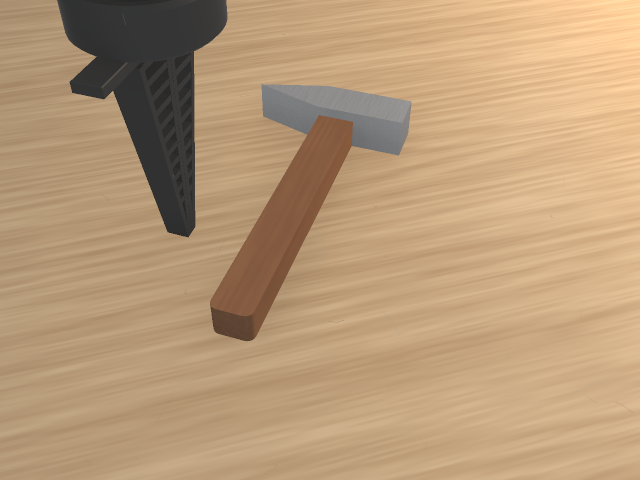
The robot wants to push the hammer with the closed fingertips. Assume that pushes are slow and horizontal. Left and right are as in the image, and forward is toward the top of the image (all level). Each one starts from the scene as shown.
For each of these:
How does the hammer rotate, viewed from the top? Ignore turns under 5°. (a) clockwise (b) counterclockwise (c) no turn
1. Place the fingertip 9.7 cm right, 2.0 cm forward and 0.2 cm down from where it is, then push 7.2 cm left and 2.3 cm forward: a
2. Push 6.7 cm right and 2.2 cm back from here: b
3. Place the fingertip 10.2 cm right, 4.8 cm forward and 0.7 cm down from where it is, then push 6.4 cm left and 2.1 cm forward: a
